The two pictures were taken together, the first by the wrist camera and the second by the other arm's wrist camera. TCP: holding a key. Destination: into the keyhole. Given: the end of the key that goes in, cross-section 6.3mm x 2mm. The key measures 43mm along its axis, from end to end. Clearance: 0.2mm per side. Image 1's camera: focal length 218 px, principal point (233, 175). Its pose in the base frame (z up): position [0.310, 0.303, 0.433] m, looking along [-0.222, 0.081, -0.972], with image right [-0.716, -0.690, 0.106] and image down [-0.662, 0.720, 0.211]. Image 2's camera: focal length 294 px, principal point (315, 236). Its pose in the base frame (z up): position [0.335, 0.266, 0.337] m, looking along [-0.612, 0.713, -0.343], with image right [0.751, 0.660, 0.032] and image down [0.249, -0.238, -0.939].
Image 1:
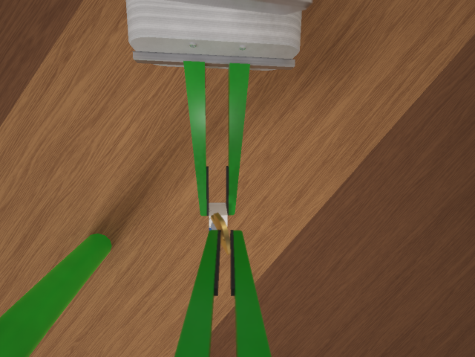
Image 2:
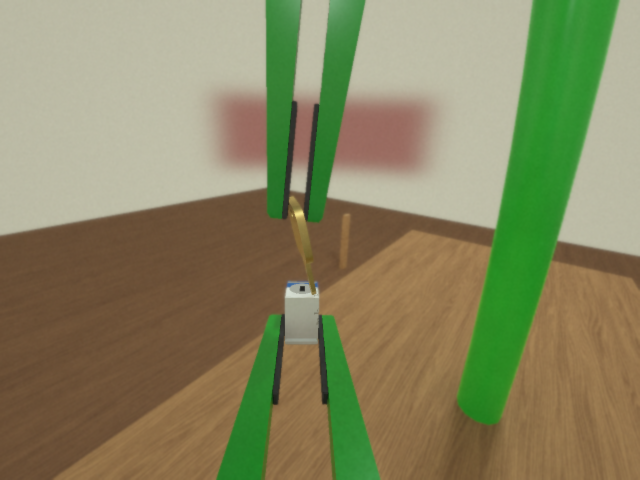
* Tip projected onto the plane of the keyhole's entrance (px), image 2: (313, 296)
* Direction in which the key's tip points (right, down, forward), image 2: [0.18, 0.90, 0.40]
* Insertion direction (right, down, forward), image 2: [-0.03, 0.98, 0.22]
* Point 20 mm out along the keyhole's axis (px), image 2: (303, 247)
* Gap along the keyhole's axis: 1.4 mm
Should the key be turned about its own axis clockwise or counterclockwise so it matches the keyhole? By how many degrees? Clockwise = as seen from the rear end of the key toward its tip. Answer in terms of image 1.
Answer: Can't tell exactly from this view: probably between 35 deg clockwise and 1 deg counterclockwise. A closer look or another angle would help.
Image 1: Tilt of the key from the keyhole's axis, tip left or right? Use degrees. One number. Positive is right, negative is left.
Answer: -13
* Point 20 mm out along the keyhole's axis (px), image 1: (219, 240)
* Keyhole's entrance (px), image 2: (302, 288)
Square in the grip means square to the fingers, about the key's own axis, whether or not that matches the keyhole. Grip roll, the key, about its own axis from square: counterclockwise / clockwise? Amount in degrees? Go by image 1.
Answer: Can't tell exactly from this view: probably between 3 deg clockwise and 33 deg counterclockwise. I'd look again from closer, or from another side.
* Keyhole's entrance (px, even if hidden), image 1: (218, 225)
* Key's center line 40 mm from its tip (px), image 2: (294, 209)
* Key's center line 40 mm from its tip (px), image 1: (226, 238)
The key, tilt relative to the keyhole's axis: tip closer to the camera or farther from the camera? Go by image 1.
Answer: Farther
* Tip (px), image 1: (211, 217)
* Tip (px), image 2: (313, 293)
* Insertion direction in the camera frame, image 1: [-0.10, -0.34, 0.94]
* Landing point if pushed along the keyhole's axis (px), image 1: (211, 216)
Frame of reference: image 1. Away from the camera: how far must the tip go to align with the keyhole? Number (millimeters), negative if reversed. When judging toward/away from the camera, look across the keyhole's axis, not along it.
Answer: +8.9
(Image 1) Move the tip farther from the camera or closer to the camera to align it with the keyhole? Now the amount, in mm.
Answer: Farther, 8.9 mm
